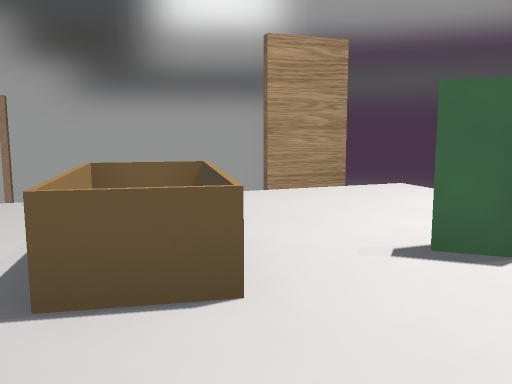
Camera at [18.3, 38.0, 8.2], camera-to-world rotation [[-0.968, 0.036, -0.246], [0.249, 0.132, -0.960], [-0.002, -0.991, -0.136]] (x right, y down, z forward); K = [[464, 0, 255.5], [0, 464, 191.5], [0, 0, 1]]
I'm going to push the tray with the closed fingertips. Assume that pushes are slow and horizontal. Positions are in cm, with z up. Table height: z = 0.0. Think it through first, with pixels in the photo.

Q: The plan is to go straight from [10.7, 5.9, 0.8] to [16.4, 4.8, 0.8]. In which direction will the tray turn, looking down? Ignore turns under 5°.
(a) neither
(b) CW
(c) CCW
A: Center of mass: [146, 225]
Path: [247, 230] to [166, 231]
Looking along the push, its line passes 3.4 cm right of the center of mass.
Pushing on the right turns it counterclockwise.
Answer: c
